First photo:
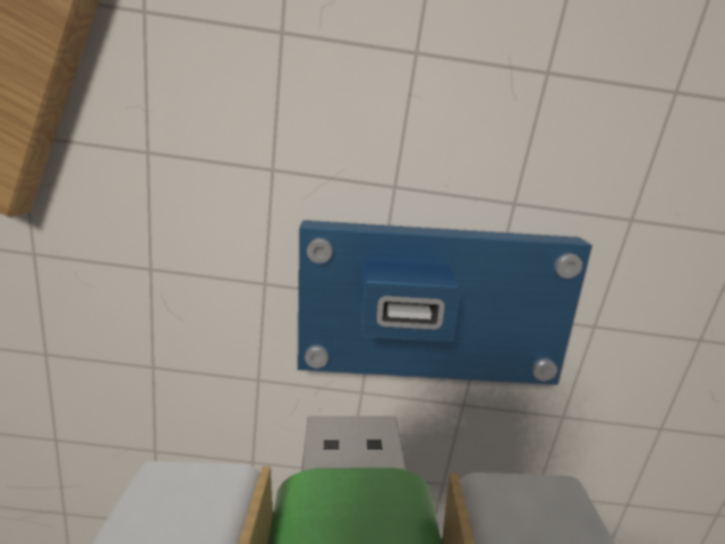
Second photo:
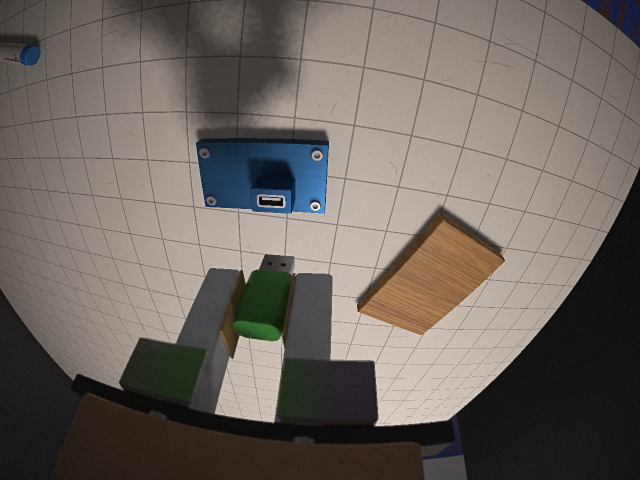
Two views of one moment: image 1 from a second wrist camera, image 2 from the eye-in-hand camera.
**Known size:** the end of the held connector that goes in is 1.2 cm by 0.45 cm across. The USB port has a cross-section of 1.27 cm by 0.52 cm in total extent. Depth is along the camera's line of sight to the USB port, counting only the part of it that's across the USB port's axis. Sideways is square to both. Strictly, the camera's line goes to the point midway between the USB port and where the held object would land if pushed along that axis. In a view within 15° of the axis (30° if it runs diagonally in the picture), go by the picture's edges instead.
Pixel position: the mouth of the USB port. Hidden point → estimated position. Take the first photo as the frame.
[410, 312]
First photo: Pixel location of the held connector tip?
[351, 428]
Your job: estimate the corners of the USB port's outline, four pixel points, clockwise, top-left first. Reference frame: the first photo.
[383, 300], [439, 304], [437, 324], [381, 321]
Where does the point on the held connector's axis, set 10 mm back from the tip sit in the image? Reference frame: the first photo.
[353, 486]
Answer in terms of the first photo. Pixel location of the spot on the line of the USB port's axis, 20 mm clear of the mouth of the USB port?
[420, 359]
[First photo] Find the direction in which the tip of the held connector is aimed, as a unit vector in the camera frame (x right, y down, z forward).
[-0.04, -0.35, 0.94]
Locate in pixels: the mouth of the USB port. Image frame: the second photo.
[271, 201]
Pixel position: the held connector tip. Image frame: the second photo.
[280, 259]
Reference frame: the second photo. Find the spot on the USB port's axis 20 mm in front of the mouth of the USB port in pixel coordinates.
[262, 222]
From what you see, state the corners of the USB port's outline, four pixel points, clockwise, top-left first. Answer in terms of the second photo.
[258, 196], [283, 197], [283, 206], [259, 205]
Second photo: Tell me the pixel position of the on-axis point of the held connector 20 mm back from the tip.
[268, 295]
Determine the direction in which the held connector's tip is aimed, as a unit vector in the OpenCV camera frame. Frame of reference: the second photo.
[0.09, -0.56, 0.82]
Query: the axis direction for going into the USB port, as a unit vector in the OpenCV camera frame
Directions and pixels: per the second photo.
[0.04, -0.57, 0.82]
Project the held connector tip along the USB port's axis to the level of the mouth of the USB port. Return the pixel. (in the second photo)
[294, 205]
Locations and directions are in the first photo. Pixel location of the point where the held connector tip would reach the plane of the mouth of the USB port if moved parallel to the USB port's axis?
[357, 301]
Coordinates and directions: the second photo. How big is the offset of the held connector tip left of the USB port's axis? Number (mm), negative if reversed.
-12.1
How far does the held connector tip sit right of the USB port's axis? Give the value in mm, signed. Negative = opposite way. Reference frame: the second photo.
12.1
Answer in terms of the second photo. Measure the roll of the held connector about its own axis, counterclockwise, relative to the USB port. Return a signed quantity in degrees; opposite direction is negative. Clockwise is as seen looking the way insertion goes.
2.0
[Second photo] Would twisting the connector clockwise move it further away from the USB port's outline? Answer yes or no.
No
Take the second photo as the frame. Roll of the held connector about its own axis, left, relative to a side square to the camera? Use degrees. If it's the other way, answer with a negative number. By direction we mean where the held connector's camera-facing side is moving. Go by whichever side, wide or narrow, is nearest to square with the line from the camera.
18.8
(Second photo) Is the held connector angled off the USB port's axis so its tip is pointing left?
No
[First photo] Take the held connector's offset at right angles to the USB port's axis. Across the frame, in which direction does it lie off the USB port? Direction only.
left
